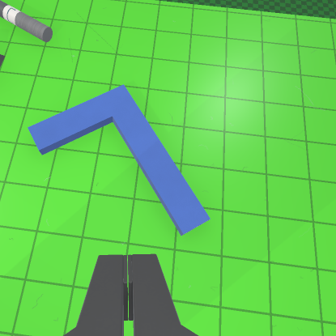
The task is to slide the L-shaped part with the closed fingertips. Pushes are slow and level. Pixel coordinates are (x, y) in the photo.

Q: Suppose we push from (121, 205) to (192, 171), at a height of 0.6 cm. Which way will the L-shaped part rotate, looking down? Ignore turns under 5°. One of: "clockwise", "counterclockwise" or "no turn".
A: counterclockwise
